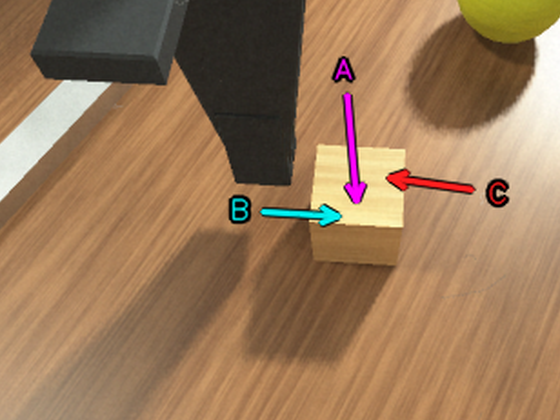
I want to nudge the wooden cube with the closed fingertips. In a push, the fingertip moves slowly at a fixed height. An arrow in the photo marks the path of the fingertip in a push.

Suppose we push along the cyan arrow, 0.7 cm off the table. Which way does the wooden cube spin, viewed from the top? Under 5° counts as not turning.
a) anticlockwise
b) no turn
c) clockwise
b
